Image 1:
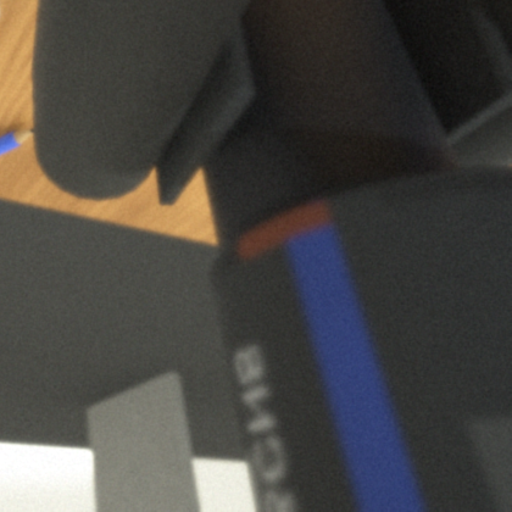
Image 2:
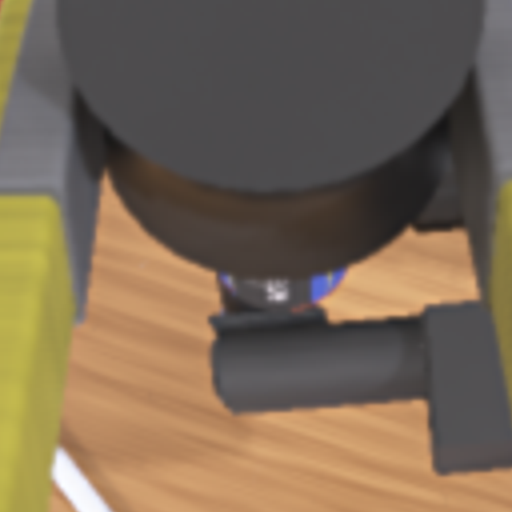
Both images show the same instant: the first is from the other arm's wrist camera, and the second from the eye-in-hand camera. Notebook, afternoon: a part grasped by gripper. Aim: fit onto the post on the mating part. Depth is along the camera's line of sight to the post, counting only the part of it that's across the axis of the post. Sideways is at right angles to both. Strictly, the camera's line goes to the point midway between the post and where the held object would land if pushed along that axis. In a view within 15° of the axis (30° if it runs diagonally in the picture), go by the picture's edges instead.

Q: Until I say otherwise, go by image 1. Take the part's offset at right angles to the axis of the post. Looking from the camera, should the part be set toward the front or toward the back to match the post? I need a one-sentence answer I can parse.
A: It should be set toward the back.
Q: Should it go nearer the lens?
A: No
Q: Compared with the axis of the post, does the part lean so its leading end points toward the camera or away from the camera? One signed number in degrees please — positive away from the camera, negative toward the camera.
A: 0
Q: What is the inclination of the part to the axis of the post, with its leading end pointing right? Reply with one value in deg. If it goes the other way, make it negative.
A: 0
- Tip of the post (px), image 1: (336, 235)
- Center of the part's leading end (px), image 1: (376, 250)
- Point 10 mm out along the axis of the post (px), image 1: (382, 378)
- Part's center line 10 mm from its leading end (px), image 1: (433, 412)
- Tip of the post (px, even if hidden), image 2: (264, 248)
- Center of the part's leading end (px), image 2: (282, 244)
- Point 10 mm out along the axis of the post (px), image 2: (262, 226)
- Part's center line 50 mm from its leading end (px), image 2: (275, 104)
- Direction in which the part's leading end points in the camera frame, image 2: [0.05, 0.43, 0.90]
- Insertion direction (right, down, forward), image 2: [0.05, 0.43, 0.90]
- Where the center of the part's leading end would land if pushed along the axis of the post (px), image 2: (282, 250)
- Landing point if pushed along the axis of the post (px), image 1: (364, 217)
